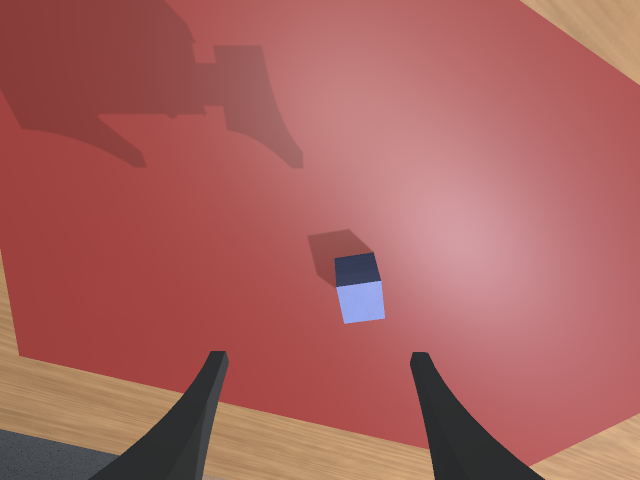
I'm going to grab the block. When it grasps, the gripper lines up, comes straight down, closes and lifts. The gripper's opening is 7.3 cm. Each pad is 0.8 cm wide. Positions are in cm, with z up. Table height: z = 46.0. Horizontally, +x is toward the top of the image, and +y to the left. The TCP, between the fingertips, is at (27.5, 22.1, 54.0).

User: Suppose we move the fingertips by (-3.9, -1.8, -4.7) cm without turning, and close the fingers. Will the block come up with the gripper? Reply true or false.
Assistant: false
